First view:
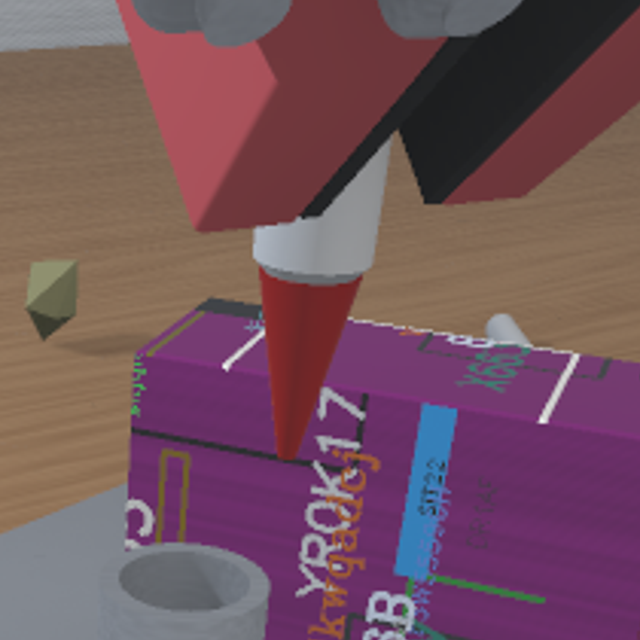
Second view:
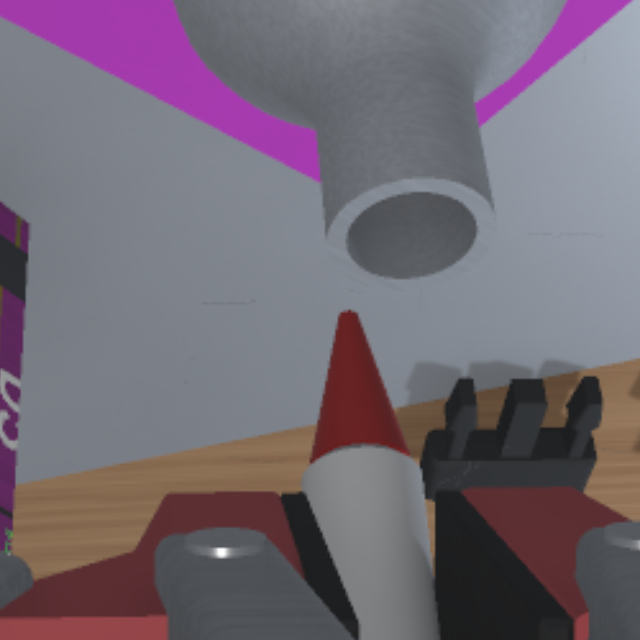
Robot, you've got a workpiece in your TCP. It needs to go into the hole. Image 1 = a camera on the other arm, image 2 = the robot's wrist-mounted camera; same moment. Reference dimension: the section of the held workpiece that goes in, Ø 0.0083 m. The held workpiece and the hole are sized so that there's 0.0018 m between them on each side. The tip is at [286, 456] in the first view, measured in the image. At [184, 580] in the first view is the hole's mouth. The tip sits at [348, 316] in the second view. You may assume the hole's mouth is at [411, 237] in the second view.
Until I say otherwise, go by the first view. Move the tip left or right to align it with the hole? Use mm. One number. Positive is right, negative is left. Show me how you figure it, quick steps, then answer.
Tip at [286, 456], hole at [184, 580]
Gap along the axis ≈ 12.1 mm
Pushed straight in, it lands at [272, 582]
Its miss has a component of 87.6 px right
Scale that way ≈ 11.06 px/mm
Offset = 87.6 / 11.06 = 7.9 mm
Answer: -7.9
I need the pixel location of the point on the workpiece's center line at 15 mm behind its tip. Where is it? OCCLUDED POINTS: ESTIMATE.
[310, 276]
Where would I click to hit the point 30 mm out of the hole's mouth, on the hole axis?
[209, 236]
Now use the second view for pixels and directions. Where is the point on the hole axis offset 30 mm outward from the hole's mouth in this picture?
[451, 519]
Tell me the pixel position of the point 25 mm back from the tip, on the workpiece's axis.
[369, 577]
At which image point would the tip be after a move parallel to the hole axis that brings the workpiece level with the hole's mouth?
[337, 210]
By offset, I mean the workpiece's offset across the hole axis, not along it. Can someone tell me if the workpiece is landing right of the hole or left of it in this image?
It's landing left of it.
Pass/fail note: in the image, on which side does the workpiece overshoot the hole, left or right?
Left
